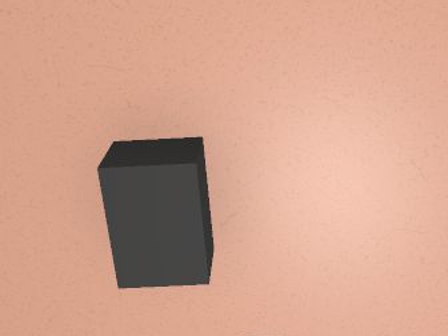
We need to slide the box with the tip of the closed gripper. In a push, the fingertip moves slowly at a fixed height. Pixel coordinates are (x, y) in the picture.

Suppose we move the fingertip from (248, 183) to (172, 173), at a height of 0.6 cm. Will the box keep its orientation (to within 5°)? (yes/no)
no
